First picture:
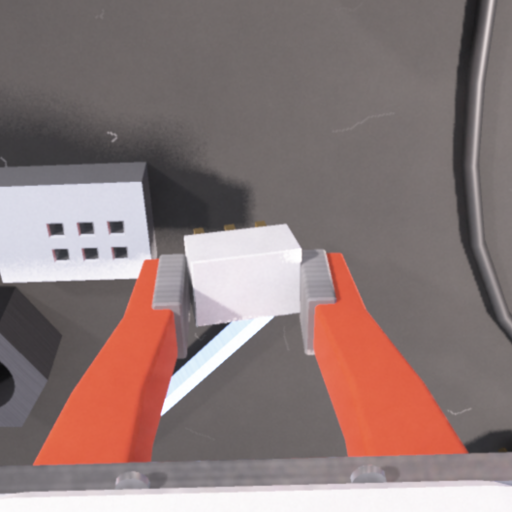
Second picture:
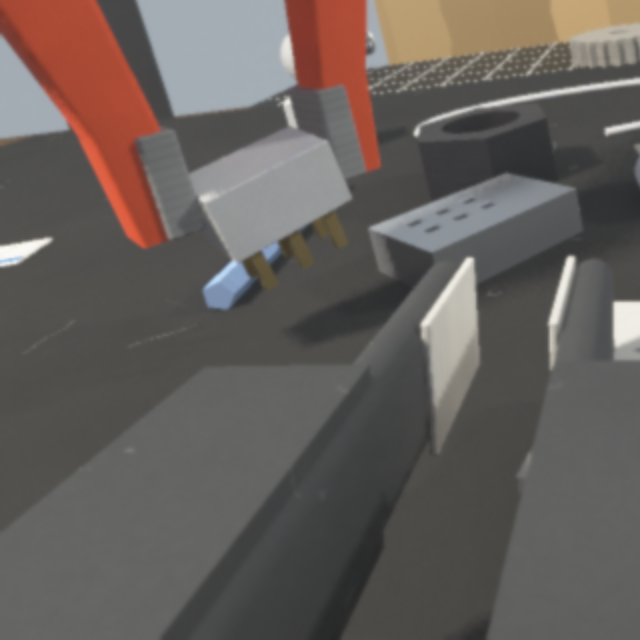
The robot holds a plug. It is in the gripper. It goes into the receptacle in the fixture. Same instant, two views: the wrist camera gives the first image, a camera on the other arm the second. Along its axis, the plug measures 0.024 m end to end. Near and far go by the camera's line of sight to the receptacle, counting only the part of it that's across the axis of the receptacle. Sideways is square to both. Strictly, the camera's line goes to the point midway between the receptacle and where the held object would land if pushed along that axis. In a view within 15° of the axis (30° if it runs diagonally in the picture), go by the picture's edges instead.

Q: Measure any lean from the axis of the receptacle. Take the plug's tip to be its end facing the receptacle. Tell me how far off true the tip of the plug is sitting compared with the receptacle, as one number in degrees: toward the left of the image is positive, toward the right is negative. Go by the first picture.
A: 8°

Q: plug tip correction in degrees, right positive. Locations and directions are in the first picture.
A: 8

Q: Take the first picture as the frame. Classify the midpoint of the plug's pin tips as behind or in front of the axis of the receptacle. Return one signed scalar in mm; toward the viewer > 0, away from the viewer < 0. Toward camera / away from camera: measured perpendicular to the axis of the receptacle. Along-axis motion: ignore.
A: 9.6

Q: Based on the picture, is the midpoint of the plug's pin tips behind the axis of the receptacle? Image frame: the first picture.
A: no

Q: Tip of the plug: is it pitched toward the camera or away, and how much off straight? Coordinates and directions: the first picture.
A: Away, 8°

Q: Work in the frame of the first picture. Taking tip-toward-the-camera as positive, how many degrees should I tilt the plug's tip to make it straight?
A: 8 degrees

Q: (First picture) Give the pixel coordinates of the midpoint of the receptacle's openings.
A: (88, 242)

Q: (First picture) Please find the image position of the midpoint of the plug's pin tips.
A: (230, 242)

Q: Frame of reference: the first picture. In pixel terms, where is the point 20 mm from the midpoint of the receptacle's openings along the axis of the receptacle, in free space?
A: (74, 286)

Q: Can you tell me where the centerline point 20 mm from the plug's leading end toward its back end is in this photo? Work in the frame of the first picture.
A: (244, 279)

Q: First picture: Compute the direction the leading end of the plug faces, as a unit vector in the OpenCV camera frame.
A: [-0.17, -0.44, 0.88]

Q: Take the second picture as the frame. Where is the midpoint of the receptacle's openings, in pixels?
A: (451, 213)

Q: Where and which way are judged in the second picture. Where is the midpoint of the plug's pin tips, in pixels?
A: (298, 258)

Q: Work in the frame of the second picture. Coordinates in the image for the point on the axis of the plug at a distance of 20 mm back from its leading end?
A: (260, 179)

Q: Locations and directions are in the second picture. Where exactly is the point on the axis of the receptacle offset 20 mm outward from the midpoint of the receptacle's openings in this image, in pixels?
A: (434, 135)

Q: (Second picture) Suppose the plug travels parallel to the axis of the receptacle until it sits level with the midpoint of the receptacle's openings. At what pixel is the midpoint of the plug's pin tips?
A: (303, 275)

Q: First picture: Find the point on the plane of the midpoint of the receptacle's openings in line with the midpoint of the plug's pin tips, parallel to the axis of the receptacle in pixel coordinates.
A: (230, 234)
